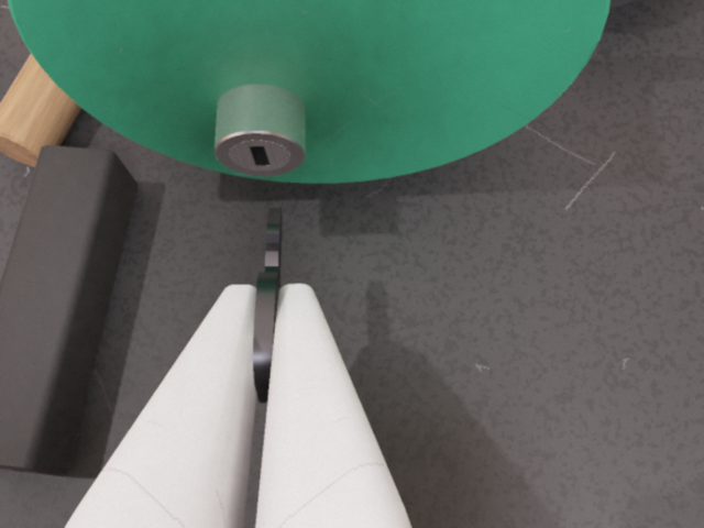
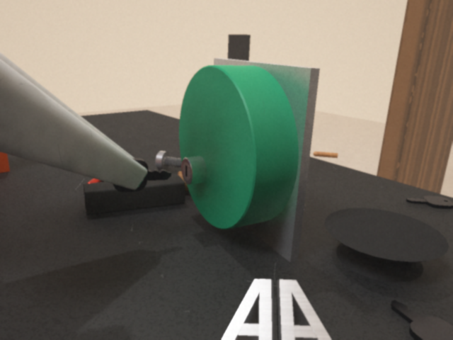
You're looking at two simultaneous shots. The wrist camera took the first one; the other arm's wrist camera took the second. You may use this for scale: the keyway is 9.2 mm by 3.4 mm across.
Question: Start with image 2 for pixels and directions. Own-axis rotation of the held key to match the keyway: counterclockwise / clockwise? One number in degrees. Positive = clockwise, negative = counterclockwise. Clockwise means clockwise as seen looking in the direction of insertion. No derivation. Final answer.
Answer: -5

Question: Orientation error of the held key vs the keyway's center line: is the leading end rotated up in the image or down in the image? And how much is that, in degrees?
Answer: 5° down

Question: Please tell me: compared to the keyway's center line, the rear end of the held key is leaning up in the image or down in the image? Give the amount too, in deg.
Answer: 5° up

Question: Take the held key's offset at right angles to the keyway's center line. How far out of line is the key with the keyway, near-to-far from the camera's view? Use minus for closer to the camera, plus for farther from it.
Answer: -4 mm

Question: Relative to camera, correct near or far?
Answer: Far
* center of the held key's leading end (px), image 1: (275, 210)
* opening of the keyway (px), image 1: (260, 156)
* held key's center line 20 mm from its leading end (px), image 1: (271, 290)
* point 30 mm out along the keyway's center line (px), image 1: (255, 274)
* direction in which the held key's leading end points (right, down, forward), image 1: [-0.01, -0.90, 0.44]
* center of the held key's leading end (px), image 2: (170, 173)
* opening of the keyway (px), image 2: (186, 171)
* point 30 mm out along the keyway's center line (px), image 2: (149, 176)
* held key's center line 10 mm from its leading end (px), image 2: (158, 174)
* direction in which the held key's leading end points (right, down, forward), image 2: [0.87, -0.03, 0.49]
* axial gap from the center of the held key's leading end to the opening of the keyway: 15 mm
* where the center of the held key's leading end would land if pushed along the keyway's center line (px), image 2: (188, 171)
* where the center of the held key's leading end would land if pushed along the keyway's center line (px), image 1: (277, 153)

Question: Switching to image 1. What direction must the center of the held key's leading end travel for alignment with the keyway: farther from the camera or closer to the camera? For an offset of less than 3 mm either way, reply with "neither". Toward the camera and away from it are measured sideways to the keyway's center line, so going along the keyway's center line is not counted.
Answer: neither

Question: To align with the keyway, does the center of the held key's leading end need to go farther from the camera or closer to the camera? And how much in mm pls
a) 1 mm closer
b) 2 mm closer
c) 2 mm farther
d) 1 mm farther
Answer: c
